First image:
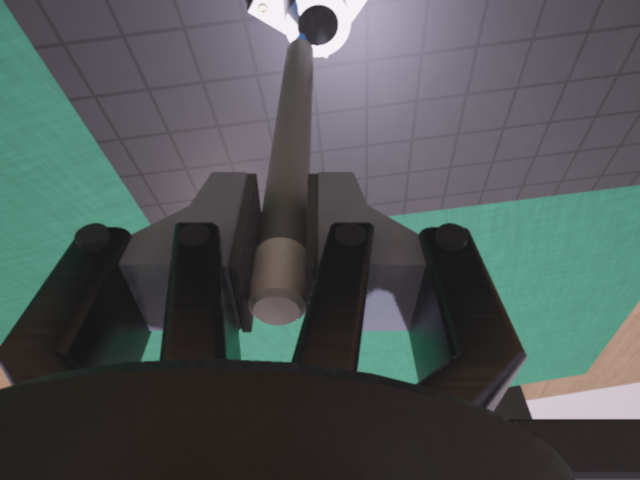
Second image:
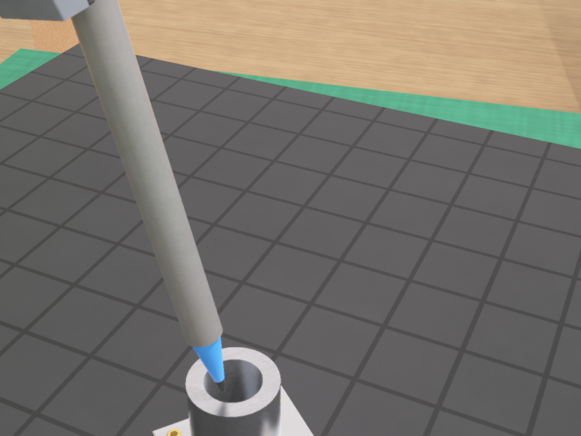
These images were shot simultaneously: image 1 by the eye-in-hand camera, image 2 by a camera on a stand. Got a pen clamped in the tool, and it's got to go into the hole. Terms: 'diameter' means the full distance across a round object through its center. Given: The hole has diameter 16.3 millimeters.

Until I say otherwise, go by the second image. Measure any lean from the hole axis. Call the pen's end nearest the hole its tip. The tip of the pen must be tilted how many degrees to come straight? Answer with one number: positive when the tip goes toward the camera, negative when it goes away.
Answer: -1.7°
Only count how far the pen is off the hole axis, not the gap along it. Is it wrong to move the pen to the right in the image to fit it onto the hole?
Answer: No
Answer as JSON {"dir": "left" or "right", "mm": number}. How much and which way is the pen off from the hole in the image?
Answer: {"dir": "left", "mm": 2.7}
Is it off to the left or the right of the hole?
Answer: left
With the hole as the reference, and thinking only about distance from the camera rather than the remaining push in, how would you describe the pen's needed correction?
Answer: Further from the camera
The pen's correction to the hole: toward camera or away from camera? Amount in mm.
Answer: Away from camera, 6.1 mm.
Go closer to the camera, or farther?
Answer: Farther.
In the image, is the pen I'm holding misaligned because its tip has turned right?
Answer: Yes
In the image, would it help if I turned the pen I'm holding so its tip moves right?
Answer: No
